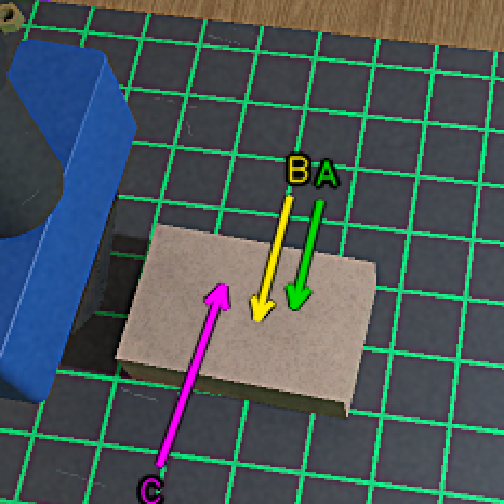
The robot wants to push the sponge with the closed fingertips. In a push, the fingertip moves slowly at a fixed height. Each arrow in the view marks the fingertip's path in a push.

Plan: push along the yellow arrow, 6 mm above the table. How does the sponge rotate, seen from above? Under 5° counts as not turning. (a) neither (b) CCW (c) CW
a

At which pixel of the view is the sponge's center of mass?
(251, 321)

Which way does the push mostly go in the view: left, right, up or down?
down
